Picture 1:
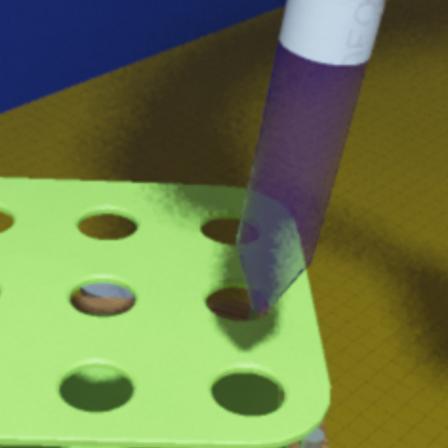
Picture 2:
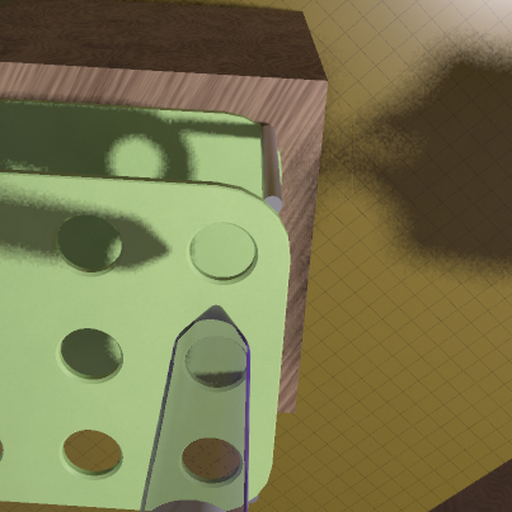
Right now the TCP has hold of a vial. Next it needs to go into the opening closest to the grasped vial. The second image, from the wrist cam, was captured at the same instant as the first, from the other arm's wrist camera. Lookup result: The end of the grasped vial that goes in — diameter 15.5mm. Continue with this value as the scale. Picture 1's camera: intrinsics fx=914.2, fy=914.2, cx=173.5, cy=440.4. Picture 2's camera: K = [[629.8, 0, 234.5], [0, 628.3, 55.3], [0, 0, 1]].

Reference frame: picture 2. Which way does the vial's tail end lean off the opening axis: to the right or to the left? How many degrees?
left, 0.9 degrees
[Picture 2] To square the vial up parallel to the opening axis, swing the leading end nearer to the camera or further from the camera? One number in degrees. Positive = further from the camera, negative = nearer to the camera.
-5.1
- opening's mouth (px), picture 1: [248, 388]
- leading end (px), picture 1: [260, 307]
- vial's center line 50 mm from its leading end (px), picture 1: [319, 67]
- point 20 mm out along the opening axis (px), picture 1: [258, 317]
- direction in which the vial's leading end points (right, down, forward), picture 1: [-0.14, 0.72, 0.68]
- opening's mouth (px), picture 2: [222, 254]
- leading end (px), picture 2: [216, 312]
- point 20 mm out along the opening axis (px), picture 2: [217, 306]
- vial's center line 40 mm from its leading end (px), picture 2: [199, 464]
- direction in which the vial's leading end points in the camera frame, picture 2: [0.04, -0.19, 0.98]
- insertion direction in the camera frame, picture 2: [0.03, -0.28, 0.96]
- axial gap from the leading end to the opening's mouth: 22.5 mm
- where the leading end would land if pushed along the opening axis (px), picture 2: [221, 253]
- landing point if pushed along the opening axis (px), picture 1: [248, 388]
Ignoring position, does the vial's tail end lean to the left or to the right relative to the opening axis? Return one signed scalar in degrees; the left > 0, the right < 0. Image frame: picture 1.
-4.9
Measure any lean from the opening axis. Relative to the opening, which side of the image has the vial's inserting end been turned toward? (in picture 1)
Left
